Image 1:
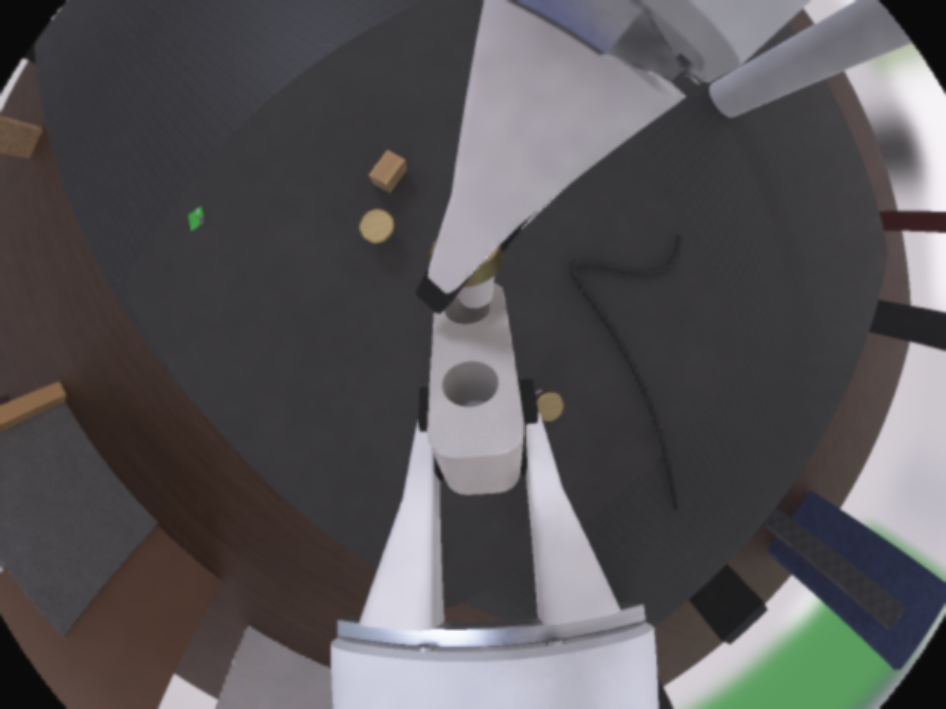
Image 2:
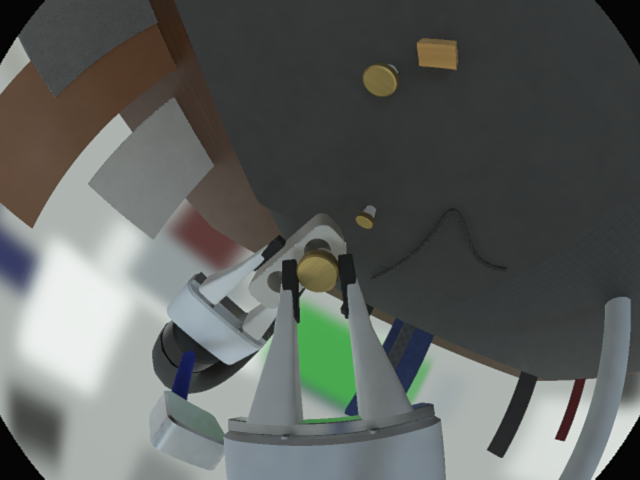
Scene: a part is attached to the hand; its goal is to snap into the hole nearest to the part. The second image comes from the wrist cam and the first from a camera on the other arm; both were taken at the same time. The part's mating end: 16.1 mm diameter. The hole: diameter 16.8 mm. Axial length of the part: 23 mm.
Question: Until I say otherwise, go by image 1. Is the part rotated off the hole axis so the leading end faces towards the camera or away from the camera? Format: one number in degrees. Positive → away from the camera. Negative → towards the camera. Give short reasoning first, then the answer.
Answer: Leading end at [476, 295]
10 mm back along its center line: [471, 275]
If it were straight, that would be at [474, 272]
The difference has a component of 2.1 px towards the camera
At about 1.67 px/mm, that's 2.1 / 1.67 = 1.3 mm
Its rear end leans asin(1.3 / 10) = 7° that way, so its leading end points away from the camera
Answer: 7
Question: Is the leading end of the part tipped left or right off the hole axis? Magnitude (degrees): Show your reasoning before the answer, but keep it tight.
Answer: Leading end at [476, 295]
10 mm back along its center line: [471, 275]
If it were straight, that would be at [474, 272]
The difference has a component of 3.3 px left
At about 2.98 px/mm, that's 3.3 / 2.98 = 1.1 mm
Its rear end leans asin(1.1 / 10) = 6° that way, so its leading end points right
Answer: Right, 6°
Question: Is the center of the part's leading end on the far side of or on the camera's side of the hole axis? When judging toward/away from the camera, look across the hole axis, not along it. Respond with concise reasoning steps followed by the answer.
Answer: Image 1: leading end at [476, 295], hole at [467, 308]
Image 2: leading end at [323, 257], hole at [317, 251]
Let g be the gap along the axis, d the offset away from image 1's camera, and s the offset to the right in image 1
s ≈ 3.7 mm
In image 1 it looks 4.1 mm out along the axis: 0.76 g + 0.65 d - 0.01 s = 4.1
In image 2 it looks 3.6 mm out along the axis: 0.37 g - 0.62 d + 0.69 s = 3.6
Solving: g = 4.6 mm, d = 1.0 mm
Answer: Far side
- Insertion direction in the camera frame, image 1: [0.08, 0.66, 0.75]
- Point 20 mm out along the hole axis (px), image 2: [317, 265]
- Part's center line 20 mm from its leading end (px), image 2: [317, 272]
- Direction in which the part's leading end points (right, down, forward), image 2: [0.15, -0.33, 0.93]
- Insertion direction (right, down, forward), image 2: [-0.02, -0.33, 0.94]
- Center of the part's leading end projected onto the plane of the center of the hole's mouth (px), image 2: [322, 254]
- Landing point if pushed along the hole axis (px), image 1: [477, 305]
